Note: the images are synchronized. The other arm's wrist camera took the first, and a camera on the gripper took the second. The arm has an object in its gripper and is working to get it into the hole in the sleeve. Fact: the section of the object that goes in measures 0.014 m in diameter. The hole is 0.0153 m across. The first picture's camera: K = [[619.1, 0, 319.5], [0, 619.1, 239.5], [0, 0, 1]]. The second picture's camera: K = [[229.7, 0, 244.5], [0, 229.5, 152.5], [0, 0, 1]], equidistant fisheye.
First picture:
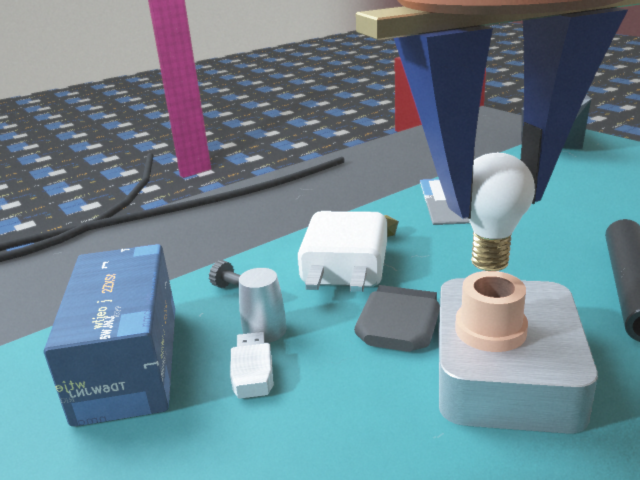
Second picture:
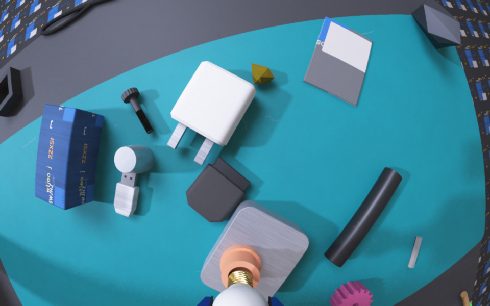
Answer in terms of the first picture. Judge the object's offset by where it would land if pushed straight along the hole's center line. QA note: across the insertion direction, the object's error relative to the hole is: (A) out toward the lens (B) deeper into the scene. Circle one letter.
B

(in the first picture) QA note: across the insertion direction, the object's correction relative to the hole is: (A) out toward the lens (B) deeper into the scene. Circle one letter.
A

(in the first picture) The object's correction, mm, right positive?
2 mm

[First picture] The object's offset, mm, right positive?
-2 mm
